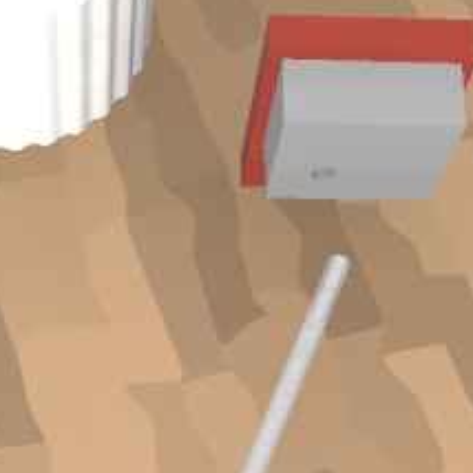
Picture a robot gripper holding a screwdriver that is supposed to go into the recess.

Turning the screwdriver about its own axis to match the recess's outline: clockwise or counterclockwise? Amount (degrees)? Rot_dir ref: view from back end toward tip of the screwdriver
Unclear from this view: somewhere between 8.0° clockwise and 37.0° counterclockwise. A closer look or another angle would help.
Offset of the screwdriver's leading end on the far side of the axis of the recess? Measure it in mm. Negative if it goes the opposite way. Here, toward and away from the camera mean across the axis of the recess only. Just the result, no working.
0
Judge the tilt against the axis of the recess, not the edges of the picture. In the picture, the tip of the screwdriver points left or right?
right
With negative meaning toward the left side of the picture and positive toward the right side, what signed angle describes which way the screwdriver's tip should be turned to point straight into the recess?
-21.8°
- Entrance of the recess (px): [323, 173]
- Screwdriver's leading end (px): [341, 259]
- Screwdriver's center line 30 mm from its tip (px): [265, 443]
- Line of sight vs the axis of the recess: 58.7°
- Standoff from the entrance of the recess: 14 mm
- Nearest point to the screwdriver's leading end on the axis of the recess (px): [326, 258]
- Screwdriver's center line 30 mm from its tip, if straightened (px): [347, 457]
